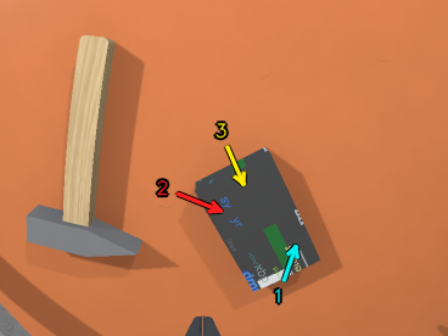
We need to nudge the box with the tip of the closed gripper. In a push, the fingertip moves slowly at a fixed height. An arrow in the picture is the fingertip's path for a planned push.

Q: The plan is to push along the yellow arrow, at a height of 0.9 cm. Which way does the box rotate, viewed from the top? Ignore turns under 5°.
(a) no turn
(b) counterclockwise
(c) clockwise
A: a
